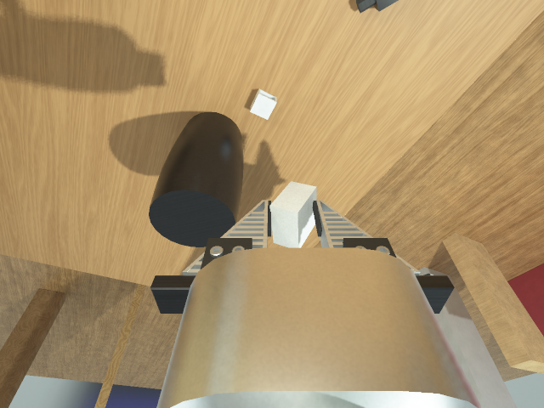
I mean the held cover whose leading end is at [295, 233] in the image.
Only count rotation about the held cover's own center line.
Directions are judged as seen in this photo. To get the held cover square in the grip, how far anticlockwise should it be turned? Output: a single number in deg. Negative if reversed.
28
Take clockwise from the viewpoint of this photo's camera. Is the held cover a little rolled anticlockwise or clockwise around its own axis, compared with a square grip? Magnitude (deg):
28° clockwise
